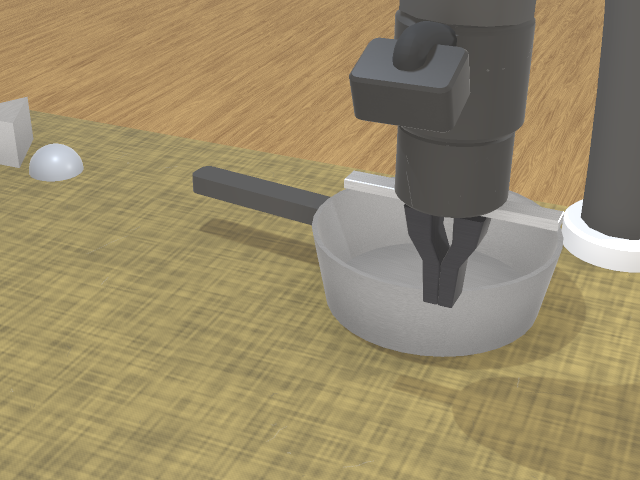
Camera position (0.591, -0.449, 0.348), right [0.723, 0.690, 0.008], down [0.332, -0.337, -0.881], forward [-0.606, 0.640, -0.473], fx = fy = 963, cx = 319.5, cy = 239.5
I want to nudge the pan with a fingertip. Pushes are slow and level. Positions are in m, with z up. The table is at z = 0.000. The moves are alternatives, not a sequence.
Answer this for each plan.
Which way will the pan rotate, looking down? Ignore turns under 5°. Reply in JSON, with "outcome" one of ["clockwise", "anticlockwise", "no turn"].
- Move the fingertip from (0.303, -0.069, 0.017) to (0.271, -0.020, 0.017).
{"outcome": "no turn"}
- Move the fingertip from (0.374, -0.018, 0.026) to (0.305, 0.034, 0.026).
{"outcome": "anticlockwise"}
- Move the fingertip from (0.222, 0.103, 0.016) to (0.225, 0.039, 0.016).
{"outcome": "anticlockwise"}
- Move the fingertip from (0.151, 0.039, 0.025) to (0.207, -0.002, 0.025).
{"outcome": "anticlockwise"}
